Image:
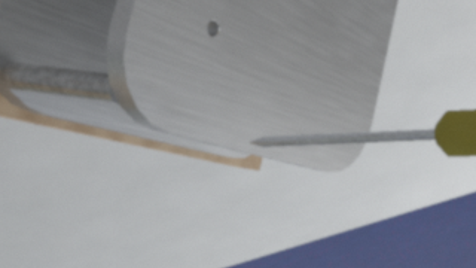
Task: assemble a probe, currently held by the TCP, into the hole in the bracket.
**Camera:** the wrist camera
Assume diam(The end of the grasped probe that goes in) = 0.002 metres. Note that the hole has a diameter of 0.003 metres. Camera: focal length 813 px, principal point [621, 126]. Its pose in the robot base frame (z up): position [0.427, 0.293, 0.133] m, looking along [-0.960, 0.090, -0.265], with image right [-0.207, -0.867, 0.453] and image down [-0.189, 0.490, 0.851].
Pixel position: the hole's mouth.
[213, 28]
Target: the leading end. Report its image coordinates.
[249, 142]
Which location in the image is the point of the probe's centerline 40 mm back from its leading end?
[445, 134]
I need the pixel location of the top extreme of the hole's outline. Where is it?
[214, 20]
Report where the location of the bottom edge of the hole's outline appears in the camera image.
[212, 36]
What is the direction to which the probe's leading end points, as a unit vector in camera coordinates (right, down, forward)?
[-0.98, 0.04, 0.20]
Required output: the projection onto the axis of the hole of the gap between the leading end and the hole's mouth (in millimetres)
7.4 mm
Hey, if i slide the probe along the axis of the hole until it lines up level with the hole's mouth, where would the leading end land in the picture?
[216, 137]
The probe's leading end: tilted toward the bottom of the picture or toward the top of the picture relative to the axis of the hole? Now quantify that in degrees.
down, 9 degrees
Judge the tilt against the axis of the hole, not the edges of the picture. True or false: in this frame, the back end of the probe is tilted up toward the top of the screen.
True
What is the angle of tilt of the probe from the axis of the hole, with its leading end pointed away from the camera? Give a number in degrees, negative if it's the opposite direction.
-2
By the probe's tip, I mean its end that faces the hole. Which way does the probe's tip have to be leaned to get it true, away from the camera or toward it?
Away
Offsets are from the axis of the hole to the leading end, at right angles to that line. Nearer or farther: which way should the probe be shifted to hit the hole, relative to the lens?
Nearer
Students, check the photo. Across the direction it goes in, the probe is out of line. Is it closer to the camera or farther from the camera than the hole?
Farther
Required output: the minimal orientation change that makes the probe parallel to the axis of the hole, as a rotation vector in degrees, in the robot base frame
[-9, 0, 0]
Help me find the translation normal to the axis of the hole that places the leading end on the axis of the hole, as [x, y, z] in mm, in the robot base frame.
[7.6, -11.8, -15.7]
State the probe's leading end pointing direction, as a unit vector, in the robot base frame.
[0.00, 0.89, -0.46]
